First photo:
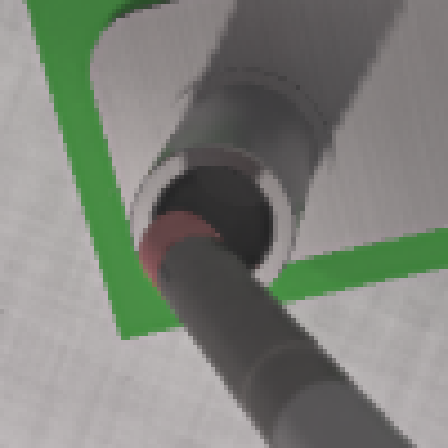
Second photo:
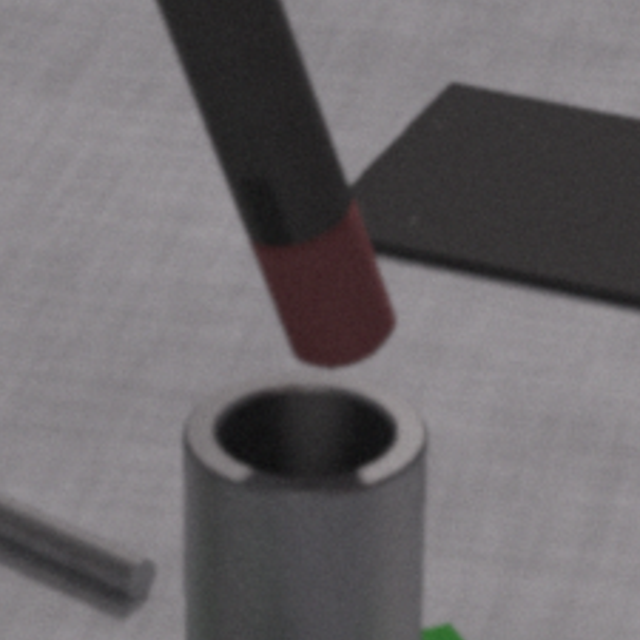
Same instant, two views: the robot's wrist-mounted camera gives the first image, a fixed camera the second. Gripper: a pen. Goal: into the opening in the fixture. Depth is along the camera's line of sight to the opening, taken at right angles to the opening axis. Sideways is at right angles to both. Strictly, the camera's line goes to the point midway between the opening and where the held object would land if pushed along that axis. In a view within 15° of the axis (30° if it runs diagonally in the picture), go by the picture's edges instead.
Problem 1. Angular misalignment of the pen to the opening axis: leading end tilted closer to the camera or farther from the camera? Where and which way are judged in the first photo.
Farther
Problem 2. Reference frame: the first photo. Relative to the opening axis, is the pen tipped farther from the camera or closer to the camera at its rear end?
Closer
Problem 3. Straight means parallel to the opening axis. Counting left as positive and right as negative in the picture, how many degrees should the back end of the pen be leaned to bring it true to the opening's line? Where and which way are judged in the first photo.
16°
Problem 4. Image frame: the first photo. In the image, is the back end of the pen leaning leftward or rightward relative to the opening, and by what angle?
Rightward, 16°
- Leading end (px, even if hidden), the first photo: (175, 247)
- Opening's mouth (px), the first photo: (212, 226)
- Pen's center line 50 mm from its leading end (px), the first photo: (265, 358)
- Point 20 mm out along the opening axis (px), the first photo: (193, 272)
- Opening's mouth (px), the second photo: (305, 430)
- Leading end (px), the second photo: (346, 341)
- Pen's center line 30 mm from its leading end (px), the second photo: (243, 65)
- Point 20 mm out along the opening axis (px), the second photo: (307, 234)
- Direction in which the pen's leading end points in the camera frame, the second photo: [0.25, 0.77, 0.59]
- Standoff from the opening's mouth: 8.8 mm
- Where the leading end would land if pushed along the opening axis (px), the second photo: (345, 425)
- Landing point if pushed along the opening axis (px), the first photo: (184, 228)
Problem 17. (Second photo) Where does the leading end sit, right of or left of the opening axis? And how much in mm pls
Right, 3.6 mm
